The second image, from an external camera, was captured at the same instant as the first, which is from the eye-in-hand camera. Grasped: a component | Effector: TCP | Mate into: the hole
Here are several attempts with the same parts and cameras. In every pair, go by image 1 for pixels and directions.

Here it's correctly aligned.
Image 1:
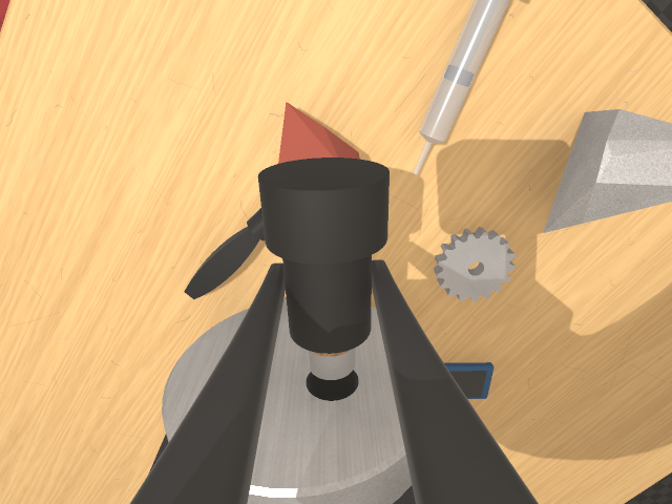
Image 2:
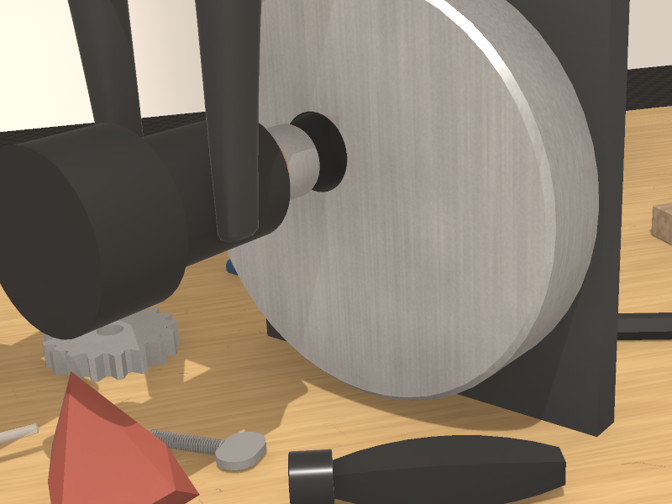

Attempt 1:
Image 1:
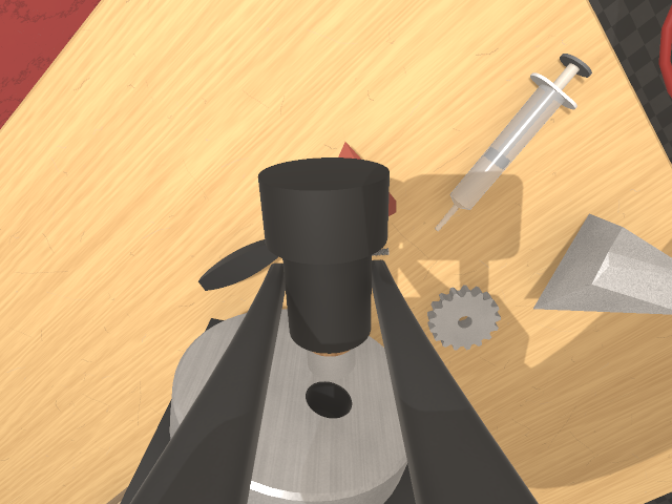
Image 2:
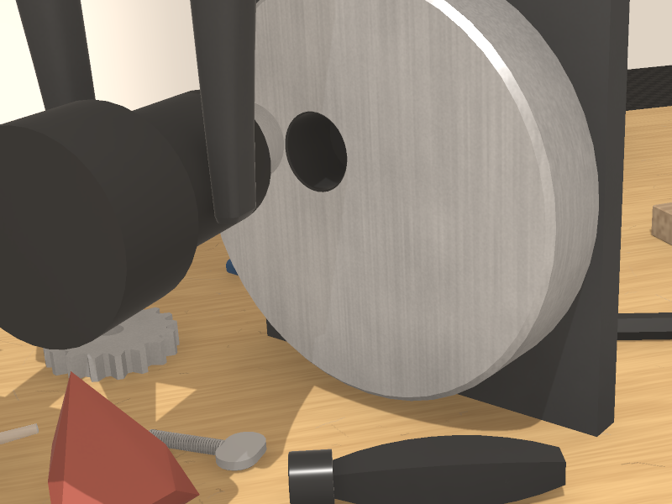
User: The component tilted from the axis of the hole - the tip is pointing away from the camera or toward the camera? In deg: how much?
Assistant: Away, 3°
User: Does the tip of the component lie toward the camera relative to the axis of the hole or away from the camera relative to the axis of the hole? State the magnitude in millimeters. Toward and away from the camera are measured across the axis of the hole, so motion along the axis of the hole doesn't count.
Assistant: Toward, 12.1 mm
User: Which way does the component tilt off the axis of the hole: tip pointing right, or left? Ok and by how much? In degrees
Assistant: Right, 14°
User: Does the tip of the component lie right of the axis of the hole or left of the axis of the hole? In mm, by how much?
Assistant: Left, 3.5 mm
